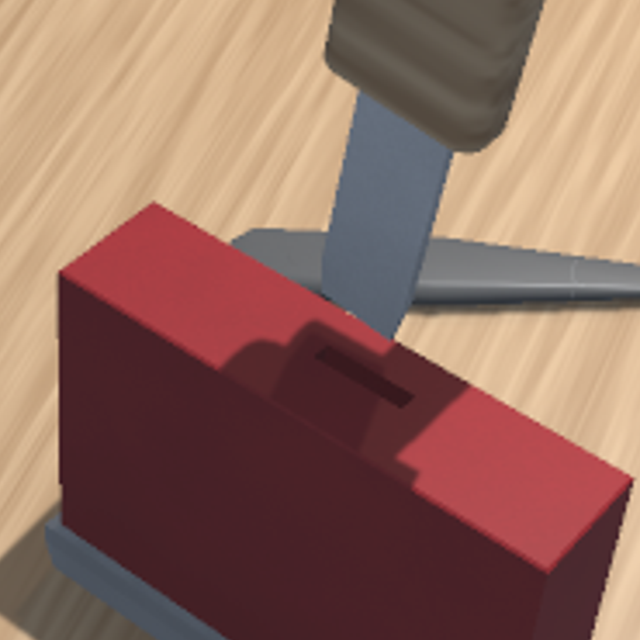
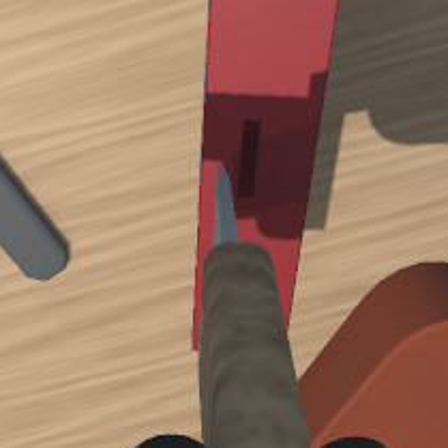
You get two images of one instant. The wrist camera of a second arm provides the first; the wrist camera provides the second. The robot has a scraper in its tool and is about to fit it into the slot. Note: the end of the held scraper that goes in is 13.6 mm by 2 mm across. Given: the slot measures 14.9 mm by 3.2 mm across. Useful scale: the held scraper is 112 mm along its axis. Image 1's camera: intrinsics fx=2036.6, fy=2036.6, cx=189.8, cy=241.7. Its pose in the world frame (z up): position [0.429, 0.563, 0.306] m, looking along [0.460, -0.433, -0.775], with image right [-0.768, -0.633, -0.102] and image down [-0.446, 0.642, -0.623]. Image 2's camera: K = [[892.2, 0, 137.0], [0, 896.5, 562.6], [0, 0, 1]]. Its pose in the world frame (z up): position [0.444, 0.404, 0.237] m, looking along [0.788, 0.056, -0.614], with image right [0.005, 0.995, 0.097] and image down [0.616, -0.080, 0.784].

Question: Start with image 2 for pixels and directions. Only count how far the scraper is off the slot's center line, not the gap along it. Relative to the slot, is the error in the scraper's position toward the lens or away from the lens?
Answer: Away from the lens
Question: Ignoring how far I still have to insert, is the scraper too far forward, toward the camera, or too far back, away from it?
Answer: It's too far back.
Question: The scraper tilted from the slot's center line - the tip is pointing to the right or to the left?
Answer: Left
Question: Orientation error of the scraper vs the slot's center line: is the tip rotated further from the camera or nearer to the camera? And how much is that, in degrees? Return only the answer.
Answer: Further, 9 degrees
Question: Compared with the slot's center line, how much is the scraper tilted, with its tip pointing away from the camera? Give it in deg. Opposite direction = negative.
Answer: 9
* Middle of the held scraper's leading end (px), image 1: (357, 314)
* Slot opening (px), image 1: (364, 376)
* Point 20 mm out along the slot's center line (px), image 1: (378, 268)
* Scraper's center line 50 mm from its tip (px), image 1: (420, 64)
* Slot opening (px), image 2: (248, 160)
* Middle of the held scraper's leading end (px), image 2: (218, 198)
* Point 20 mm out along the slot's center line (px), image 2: (244, 218)
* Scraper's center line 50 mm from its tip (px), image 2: (235, 330)
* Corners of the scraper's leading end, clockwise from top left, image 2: (218, 165), (223, 165), (219, 229), (214, 229)
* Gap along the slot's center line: 5 mm
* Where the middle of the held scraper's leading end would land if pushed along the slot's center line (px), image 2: (220, 185)
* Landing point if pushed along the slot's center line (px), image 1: (354, 338)
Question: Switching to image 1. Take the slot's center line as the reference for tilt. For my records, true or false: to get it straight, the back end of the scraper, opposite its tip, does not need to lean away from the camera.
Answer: False
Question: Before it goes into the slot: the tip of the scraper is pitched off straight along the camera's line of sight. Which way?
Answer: Away from the lens
